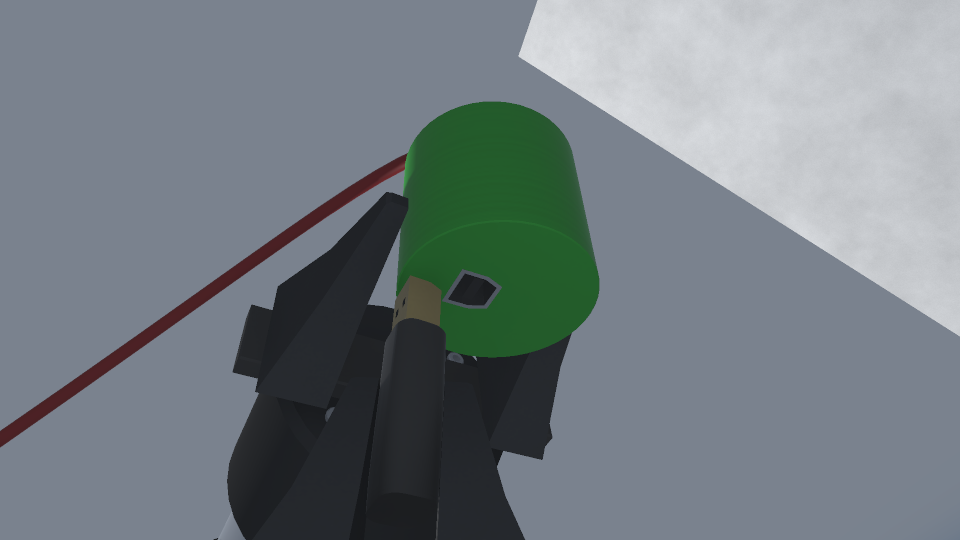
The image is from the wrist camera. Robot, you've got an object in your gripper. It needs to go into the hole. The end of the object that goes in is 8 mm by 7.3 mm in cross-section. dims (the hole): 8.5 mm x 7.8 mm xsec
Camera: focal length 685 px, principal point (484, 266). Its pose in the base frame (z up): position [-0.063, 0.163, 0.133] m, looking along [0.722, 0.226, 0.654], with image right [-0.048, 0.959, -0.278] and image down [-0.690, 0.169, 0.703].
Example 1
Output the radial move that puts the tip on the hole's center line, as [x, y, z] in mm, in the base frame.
[-0.1, 10.7, -2.6]

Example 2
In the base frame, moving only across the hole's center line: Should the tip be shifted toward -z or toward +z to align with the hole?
-z

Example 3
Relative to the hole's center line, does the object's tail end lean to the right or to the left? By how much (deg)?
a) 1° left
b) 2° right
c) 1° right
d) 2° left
d

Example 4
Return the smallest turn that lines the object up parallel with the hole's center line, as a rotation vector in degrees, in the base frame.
[0, 1, -2]

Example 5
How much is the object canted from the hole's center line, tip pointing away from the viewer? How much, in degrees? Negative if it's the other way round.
+2

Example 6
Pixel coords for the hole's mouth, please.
(473, 291)

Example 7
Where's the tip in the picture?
(419, 292)

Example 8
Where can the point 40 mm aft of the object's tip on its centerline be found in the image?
(404, 471)

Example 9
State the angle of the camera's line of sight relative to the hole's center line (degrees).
48°

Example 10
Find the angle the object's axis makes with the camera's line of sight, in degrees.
46°

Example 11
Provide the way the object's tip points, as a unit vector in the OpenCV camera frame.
[-0.01, -0.70, 0.72]

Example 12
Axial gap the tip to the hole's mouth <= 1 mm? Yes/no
yes

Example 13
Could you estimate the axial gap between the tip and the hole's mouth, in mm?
0 mm

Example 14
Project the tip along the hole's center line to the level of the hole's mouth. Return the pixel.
(419, 291)
